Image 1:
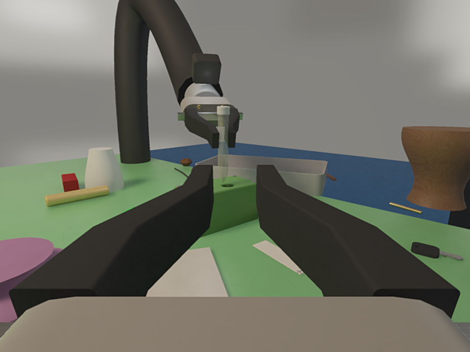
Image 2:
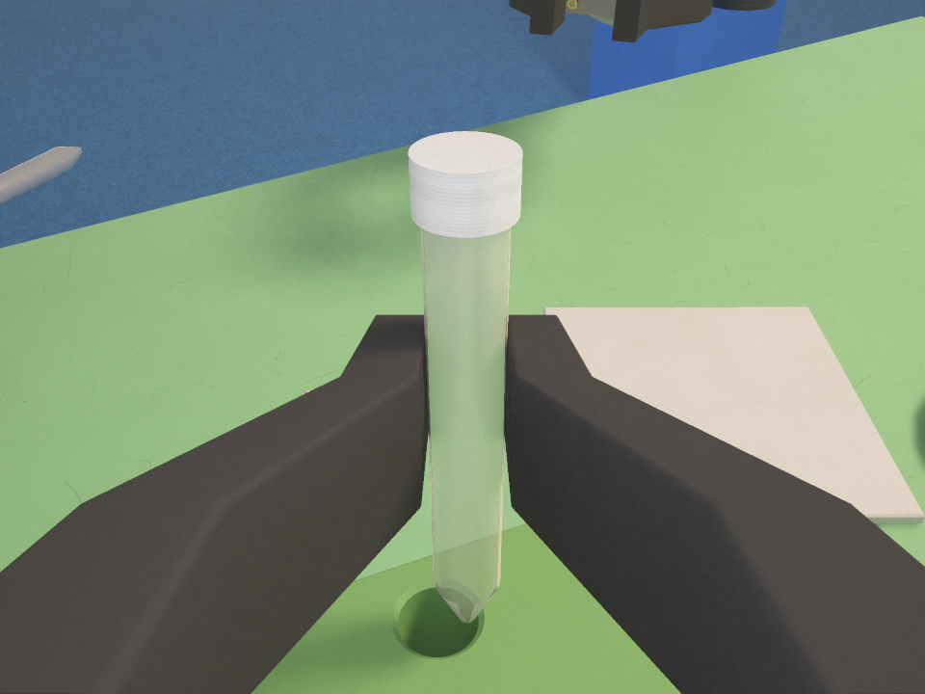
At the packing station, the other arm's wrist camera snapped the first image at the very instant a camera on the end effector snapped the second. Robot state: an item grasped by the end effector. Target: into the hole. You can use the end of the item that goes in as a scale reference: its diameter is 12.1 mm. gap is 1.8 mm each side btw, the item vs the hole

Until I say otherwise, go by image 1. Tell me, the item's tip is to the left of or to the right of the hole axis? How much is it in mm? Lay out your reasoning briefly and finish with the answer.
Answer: Leading end at (222,182), hole at (227,185)
Gap along the axis ≈ 4.0 mm
Pushed straight in, it lands at (222,185)
Its miss has a component of 4.8 px left
Scale that way ≈ 0.8 px/mm
Offset = 4.8 / 0.8 = 6.0 mm
So: left, 6.0 mm
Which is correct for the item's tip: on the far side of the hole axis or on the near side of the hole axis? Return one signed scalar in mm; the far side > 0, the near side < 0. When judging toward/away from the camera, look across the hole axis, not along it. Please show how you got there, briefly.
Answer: Image 1: leading end at (222,182), hole at (227,185)
Image 2: leading end at (467,616), hole at (438,617)
Let g be the gap along the axis, d the offset away from image 1's camera, and s the offset to the right in image 1
s ≈ -6.0 mm
In image 1 it looks 4.1 mm out along the axis: 0.96 g + 0.27 d = 4.1
In image 2 it looks 0.0 mm out along the axis: 0.56 g - 0.79 d + 0.24 s = 0.0
Solving: g = 4.0 mm, d = 1.0 mm
So: 1.0
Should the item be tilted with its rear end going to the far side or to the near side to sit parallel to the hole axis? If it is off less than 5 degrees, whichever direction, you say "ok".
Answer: ok
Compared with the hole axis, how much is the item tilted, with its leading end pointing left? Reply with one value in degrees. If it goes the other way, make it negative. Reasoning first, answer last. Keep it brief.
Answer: Leading end at (222,182)
50 mm back along its center line: (223,142)
If it were straight, that would be at (222,141)
The difference has a component of 0.7 px right
At about 0.84 px/mm, that's 0.7 / 0.84 = 0.8 mm
Its rear end leans asin(0.8 / 50) = 1° that way, so its leading end points left
So: 1
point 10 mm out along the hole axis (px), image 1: (227,177)
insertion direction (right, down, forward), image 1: [0.00, 0.97, 0.24]
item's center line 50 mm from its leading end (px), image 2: (466,407)
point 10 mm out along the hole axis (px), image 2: (437,585)
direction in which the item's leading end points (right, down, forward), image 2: [0.00, 0.82, 0.57]
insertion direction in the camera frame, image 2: [0.00, 0.79, 0.62]
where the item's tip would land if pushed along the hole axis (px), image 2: (467,628)
